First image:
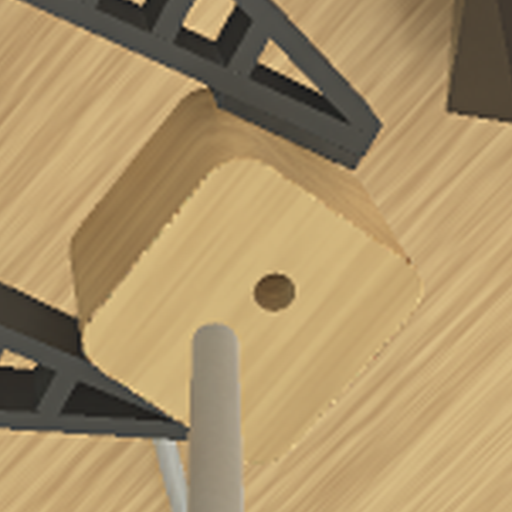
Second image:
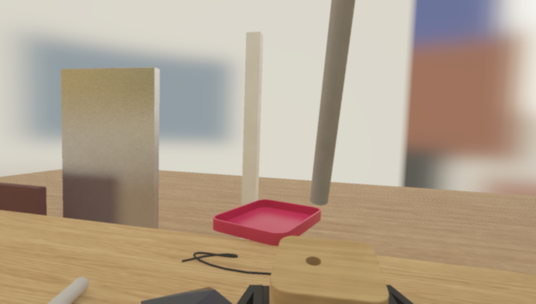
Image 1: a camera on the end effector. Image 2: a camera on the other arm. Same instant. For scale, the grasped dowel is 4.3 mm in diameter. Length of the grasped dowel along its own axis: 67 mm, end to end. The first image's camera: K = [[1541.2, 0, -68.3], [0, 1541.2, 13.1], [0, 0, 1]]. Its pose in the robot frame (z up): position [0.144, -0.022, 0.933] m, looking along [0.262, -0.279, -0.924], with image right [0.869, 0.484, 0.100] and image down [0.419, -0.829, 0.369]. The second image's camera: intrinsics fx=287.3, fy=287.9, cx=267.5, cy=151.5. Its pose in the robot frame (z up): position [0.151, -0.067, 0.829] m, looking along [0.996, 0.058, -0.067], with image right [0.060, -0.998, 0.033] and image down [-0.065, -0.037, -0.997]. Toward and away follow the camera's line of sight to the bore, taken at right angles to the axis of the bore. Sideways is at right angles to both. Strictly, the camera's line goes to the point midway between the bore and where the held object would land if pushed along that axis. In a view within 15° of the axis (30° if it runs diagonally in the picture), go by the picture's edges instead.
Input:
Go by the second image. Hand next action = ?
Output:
Tilt the grasped dowel's rear end 4° left and 8° to the far side, pivoting on its leading end. Move the grasped dowel 0.7 mm left and 12.4 mm to the far side. Then slide it straight in.
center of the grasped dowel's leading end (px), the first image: (215, 344)
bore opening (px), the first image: (274, 292)
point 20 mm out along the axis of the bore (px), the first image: (314, 387)
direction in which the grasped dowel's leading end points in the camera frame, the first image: [0.17, -0.25, 0.95]
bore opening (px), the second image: (313, 260)
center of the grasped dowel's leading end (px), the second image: (318, 200)
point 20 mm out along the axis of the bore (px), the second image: (316, 196)
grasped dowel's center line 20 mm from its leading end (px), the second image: (329, 117)
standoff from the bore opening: 23.8 mm
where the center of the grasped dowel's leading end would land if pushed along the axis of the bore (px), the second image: (314, 289)
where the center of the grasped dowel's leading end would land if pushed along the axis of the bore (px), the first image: (180, 235)
